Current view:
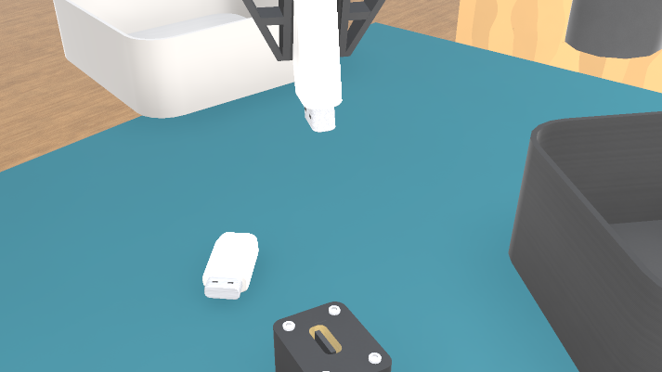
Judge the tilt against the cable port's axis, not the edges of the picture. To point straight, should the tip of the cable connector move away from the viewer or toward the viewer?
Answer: away
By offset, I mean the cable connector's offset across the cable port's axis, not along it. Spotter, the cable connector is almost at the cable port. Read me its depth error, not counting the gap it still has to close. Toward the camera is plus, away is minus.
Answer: +1 mm
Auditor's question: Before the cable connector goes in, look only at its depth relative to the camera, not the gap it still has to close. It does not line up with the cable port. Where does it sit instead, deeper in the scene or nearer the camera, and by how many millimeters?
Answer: Nearer the camera, 1 mm
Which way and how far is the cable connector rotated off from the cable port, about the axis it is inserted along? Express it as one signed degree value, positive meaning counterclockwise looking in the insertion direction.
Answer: -16°
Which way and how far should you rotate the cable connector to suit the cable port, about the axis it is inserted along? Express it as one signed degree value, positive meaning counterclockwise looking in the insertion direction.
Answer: +16°
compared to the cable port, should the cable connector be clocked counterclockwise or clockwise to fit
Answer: counterclockwise
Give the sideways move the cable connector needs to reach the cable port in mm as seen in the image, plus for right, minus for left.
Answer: +2 mm
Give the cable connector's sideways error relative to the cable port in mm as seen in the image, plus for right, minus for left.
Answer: -2 mm
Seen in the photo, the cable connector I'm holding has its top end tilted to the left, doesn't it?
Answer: Yes
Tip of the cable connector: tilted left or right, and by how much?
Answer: Right by 4°
